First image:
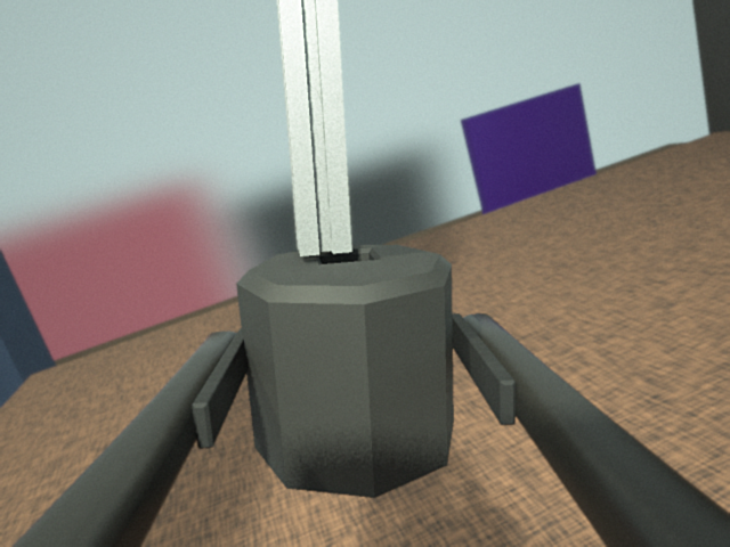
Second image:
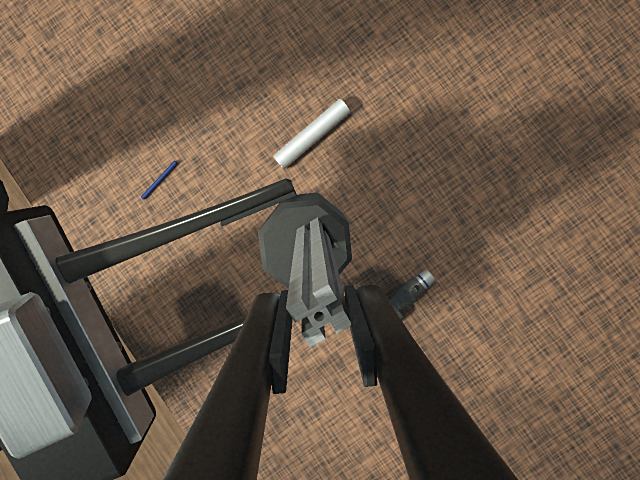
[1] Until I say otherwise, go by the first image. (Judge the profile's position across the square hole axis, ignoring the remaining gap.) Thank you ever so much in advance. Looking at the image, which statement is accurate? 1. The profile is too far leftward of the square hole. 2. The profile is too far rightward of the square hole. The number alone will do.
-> 1

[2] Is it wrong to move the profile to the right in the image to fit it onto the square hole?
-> No

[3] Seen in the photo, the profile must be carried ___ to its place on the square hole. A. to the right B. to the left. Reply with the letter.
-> A
